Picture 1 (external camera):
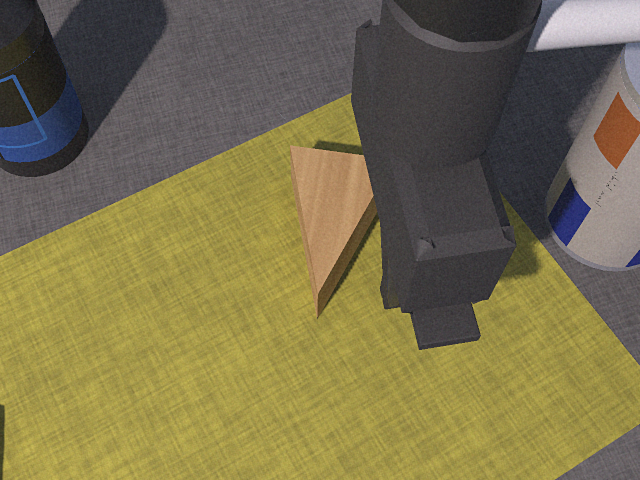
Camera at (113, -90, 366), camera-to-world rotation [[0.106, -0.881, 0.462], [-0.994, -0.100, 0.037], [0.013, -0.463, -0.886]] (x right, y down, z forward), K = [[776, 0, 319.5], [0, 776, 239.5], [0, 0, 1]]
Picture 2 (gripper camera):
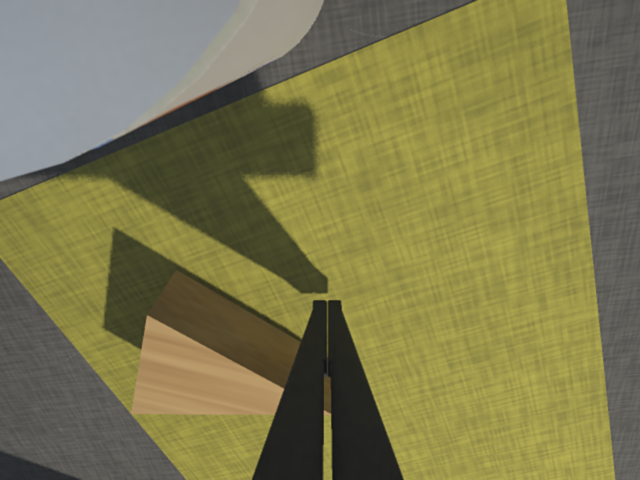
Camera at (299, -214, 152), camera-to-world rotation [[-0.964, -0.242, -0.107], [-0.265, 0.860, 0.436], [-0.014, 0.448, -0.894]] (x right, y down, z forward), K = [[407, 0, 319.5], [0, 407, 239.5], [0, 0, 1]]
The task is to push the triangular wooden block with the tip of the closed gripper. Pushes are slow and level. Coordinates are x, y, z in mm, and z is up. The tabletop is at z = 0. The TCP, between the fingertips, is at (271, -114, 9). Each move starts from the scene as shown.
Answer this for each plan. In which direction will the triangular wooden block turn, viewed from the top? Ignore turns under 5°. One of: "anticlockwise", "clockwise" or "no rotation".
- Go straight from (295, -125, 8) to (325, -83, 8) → anticlockwise
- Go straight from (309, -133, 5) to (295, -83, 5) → clockwise
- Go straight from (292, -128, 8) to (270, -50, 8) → clockwise
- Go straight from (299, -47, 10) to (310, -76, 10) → no rotation
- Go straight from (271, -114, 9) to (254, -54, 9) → clockwise
